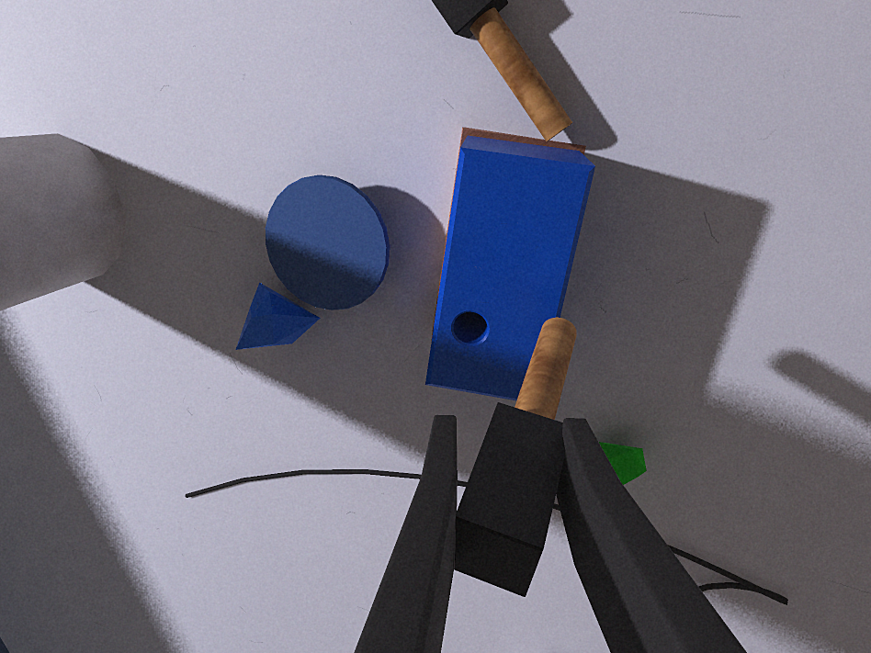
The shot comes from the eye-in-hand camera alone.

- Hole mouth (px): (470, 328)
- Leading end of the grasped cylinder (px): (558, 331)
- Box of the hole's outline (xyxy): [453, 312, 487, 344]
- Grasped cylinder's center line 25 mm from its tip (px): (543, 382)
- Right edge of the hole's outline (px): (487, 327)
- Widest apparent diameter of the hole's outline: 34 px
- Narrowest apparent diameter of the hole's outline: 31 px
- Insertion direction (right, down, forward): [0.15, -0.37, 0.92]
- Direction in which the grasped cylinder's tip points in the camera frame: [0.36, -0.55, 0.75]
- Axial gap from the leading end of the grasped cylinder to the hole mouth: 14 mm
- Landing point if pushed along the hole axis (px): (555, 315)
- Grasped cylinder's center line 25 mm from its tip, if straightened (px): (566, 366)

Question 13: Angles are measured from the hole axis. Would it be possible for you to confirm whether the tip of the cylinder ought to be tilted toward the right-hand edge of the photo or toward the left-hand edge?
It ought to be tilted toward the left-hand edge.

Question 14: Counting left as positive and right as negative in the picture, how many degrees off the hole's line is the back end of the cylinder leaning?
14°

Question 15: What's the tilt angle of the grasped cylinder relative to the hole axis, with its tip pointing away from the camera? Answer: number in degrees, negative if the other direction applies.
-12

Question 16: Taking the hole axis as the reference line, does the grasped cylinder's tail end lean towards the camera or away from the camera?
Away

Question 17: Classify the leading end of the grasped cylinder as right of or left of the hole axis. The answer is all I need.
Right

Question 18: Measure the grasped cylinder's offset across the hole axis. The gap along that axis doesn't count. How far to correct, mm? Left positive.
28 mm

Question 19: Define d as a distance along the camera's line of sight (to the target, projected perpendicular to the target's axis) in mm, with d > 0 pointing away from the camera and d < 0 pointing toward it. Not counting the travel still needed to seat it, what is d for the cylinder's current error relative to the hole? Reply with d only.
-3

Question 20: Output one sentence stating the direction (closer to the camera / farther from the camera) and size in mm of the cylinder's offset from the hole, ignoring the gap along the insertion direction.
The cylinder is 3 mm closer to the camera.
